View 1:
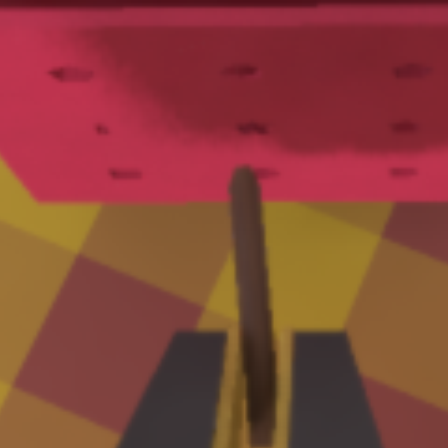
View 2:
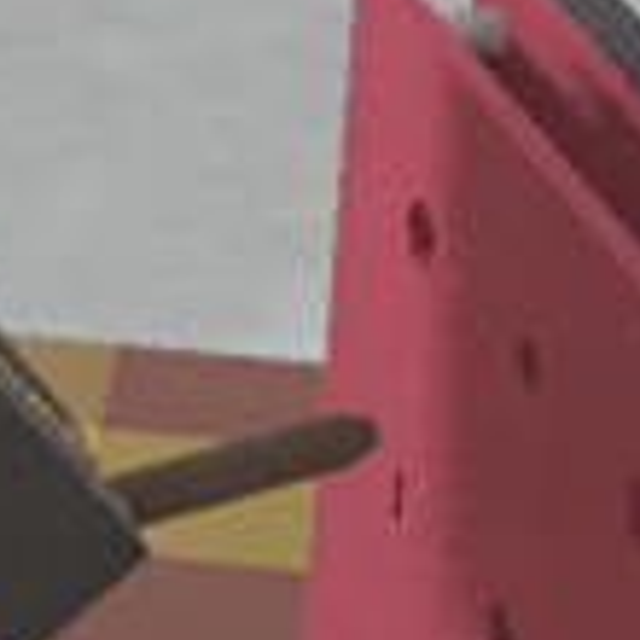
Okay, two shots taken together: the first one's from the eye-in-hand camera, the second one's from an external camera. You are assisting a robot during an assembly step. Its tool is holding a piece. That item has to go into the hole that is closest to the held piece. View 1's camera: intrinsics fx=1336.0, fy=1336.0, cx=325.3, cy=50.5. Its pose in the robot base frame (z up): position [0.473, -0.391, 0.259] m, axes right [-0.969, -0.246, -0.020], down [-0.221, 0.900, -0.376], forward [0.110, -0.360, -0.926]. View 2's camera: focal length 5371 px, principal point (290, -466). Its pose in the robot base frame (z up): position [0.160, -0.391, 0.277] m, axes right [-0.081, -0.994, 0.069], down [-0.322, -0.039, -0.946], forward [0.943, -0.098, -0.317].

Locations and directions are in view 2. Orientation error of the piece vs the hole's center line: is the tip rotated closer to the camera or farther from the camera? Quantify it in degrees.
1° farther
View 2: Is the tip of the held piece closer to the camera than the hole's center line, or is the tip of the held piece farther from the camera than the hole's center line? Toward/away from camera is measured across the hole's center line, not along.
farther
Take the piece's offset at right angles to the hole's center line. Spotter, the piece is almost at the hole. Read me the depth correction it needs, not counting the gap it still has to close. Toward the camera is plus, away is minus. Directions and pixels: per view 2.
+2 mm
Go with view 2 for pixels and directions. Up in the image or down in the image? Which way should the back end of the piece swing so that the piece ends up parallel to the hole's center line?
up
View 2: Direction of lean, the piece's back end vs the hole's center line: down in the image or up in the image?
down
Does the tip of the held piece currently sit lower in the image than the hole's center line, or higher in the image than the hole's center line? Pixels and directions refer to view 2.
lower
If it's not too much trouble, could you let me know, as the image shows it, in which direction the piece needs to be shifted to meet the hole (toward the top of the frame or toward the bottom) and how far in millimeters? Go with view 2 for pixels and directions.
Toward the top of the frame, 3 mm
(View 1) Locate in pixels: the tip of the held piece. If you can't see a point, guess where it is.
(242, 166)
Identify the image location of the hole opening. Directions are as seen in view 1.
(241, 73)
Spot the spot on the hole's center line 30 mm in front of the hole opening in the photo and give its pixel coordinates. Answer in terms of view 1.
(235, 307)
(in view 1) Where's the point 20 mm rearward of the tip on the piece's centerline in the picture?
(256, 326)
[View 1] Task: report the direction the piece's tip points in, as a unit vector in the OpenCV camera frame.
[-0.10, -0.96, 0.25]
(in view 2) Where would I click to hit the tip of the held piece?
(373, 430)
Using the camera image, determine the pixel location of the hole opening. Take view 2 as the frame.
(525, 368)
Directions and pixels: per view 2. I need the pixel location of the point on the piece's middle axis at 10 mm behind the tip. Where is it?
(245, 467)
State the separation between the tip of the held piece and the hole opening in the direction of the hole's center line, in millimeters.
11
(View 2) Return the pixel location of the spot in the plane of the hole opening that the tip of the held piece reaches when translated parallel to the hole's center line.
(522, 415)
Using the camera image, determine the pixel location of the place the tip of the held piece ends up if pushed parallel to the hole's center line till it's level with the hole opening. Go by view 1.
(244, 83)
